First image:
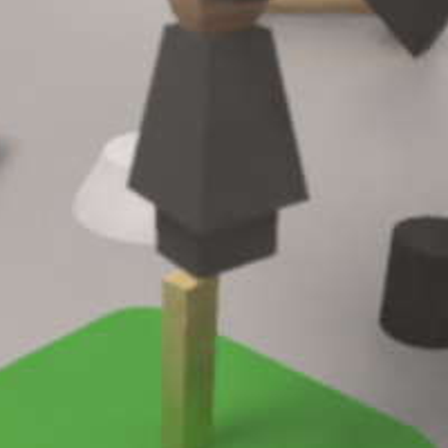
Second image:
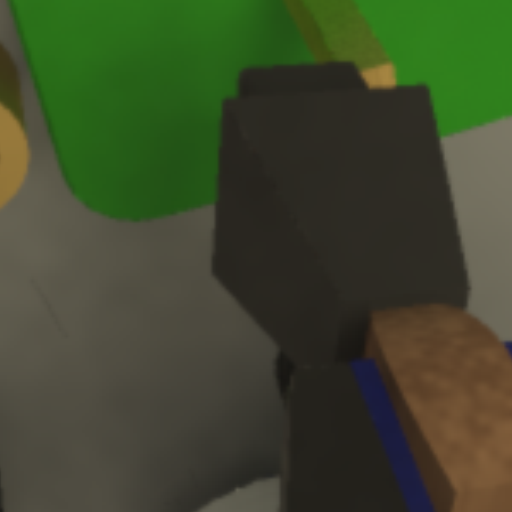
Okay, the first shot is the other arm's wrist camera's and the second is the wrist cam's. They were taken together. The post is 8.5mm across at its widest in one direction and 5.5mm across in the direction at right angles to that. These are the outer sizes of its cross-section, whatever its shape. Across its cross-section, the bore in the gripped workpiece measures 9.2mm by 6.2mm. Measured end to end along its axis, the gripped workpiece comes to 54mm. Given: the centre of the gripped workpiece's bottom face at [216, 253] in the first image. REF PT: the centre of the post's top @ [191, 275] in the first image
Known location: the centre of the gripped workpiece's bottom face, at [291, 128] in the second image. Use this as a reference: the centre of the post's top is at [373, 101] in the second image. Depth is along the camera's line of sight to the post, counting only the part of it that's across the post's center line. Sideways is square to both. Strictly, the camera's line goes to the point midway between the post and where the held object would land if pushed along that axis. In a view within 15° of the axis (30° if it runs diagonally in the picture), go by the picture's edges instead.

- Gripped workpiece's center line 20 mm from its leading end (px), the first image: [216, 127]
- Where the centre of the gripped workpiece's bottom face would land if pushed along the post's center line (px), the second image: [267, 75]

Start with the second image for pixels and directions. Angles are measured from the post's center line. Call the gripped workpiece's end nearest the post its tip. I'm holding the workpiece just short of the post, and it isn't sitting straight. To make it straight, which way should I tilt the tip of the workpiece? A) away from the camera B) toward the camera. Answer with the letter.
B

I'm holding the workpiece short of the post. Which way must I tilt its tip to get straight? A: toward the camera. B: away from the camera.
A
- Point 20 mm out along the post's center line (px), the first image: [194, 163]

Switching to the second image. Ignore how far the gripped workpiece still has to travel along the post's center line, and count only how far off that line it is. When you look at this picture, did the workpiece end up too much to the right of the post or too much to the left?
left
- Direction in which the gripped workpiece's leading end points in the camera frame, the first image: [0.01, 0.84, 0.54]

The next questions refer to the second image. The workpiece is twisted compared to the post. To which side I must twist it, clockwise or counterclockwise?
Counterclockwise

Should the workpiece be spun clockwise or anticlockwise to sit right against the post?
anticlockwise

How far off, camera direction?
9.5 mm too close to the camera.

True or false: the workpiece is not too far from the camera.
True
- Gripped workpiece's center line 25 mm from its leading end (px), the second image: [365, 278]
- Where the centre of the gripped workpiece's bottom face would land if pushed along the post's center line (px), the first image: [213, 313]

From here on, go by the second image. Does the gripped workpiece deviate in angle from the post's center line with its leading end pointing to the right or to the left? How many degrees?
Left, 1 deg
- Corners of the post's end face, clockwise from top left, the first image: [162, 278], [195, 261], [220, 272], [186, 289]
